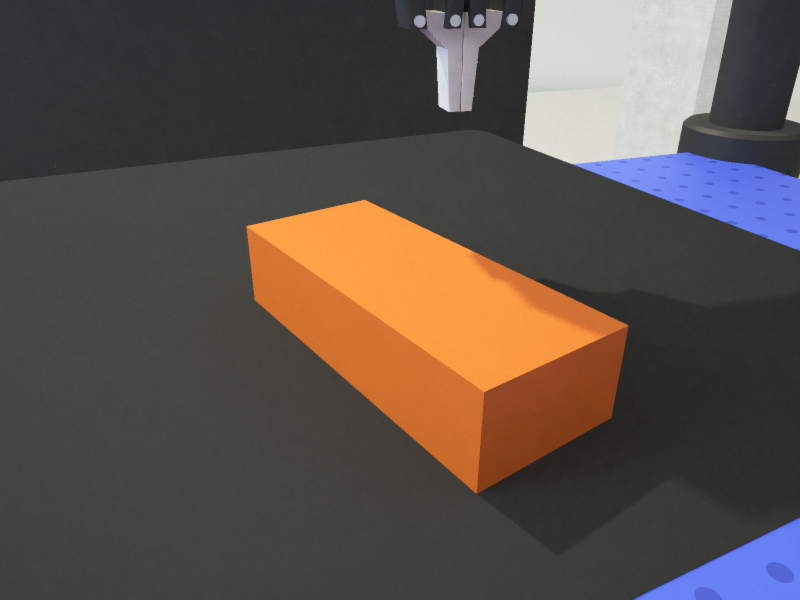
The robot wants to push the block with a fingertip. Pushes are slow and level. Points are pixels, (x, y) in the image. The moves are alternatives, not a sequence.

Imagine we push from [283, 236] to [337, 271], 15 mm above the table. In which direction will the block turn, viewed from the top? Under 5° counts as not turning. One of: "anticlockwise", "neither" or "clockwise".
neither

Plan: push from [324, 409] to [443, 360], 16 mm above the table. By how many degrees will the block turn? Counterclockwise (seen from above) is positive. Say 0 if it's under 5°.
19

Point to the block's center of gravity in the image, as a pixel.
[406, 310]
